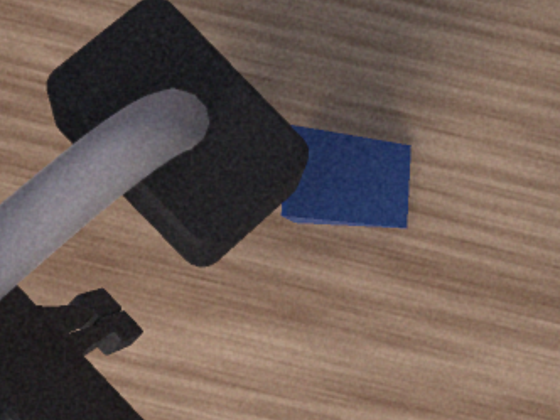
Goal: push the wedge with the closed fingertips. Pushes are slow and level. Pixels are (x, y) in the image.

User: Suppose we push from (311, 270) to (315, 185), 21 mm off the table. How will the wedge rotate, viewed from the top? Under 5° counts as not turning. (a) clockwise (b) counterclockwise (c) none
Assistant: a
